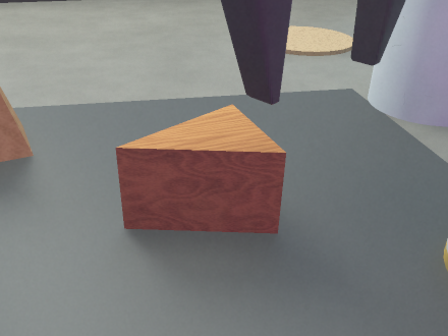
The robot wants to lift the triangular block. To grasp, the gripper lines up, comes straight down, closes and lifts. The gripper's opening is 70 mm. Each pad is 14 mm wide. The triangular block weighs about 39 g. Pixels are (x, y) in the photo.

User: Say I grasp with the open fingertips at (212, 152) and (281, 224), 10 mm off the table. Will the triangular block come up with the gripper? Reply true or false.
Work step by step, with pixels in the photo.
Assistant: Way in: clear.
The fingers overlap it by 30 mm from their tips.
Width at the pads: 52 mm
Once gripped, the pads press on it head-on.
Weight: about 39 g
Center of mass: (212, 173), 18 mm horizontally from the middle of where it's gripped
The pads can hold that.
Answer: true
